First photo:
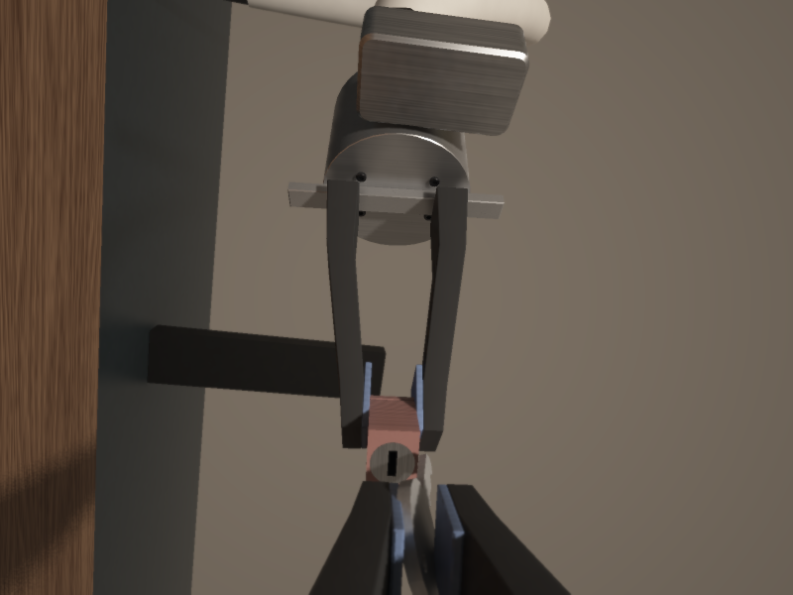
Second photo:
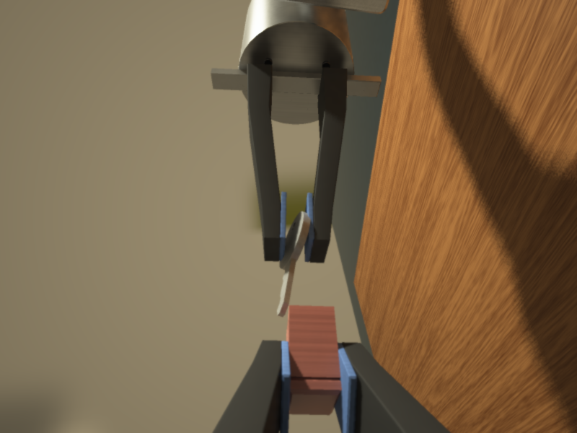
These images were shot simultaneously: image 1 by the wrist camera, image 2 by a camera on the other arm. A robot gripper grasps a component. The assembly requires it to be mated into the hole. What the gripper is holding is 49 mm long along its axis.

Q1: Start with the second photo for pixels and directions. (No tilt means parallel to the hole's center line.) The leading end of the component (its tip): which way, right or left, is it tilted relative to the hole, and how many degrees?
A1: Left, 8.0°
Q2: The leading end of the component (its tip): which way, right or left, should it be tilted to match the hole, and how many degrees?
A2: Right, 8.0°
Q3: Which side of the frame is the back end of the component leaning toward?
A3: Right
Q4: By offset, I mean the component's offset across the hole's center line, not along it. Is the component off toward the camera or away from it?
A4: toward
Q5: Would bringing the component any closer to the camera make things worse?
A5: Yes
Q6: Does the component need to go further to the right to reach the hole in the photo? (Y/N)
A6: Y
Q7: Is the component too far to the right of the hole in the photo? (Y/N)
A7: N
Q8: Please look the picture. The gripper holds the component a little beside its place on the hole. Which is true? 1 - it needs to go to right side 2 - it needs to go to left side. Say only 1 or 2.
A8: 1
